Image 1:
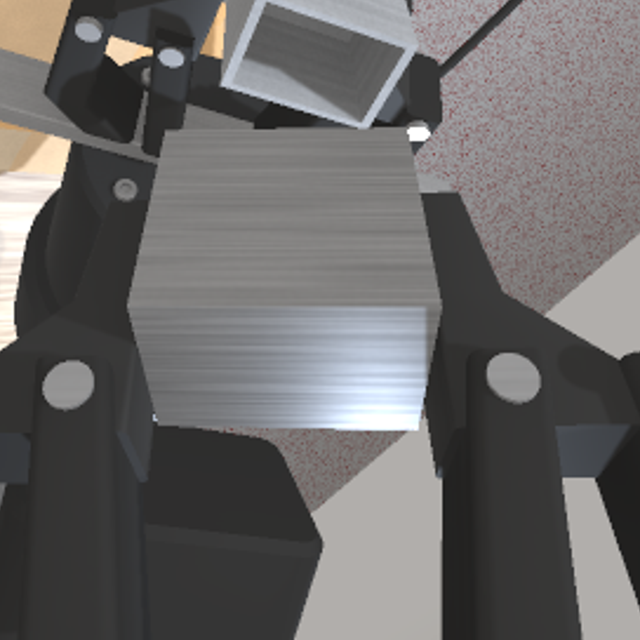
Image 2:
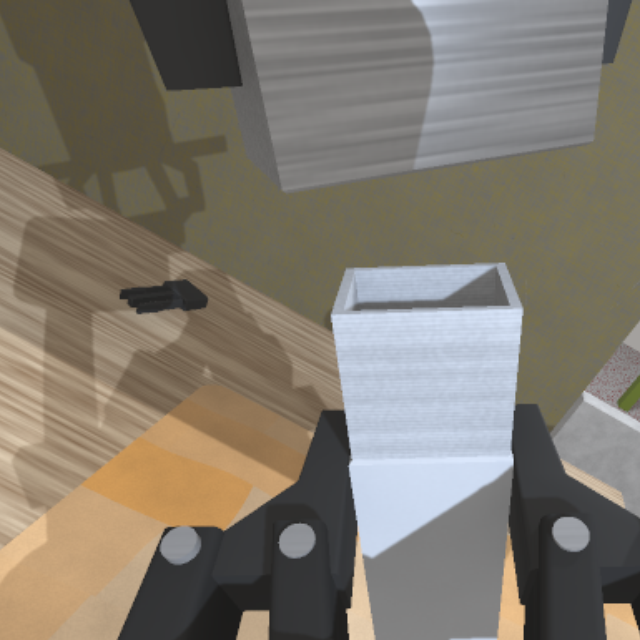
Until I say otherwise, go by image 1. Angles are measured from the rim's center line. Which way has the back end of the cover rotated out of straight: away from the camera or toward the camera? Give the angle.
Toward the camera, 2°
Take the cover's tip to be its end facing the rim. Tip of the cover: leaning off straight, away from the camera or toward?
Away
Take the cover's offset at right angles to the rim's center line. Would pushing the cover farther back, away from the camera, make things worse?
Yes
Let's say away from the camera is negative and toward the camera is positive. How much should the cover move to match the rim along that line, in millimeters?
+7 mm
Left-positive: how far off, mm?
5 mm
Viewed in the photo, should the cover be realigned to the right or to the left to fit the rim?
Right
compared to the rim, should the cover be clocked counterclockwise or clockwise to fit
clockwise
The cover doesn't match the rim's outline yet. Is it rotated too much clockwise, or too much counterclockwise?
It's rotated too much counterclockwise.
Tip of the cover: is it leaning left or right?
Right.
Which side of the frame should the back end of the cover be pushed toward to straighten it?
Right
